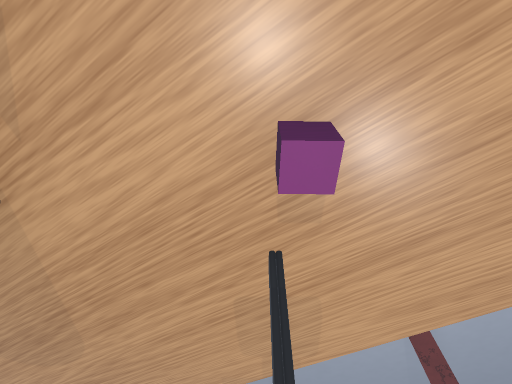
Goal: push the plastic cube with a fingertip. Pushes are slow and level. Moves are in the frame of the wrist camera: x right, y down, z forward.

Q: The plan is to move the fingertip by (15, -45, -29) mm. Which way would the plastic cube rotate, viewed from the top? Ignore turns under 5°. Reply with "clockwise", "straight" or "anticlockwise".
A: anticlockwise

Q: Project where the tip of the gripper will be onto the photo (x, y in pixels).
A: (311, 174)

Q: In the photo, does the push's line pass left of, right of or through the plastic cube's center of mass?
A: Right of it
